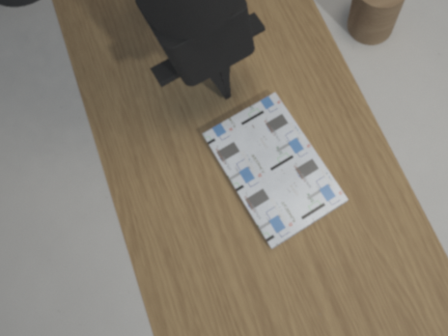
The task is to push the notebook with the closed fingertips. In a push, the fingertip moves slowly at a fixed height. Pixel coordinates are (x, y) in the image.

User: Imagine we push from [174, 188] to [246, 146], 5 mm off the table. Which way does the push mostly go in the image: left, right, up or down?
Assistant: right

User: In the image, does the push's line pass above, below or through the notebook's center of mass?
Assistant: Above it

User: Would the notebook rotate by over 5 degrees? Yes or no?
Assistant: Yes
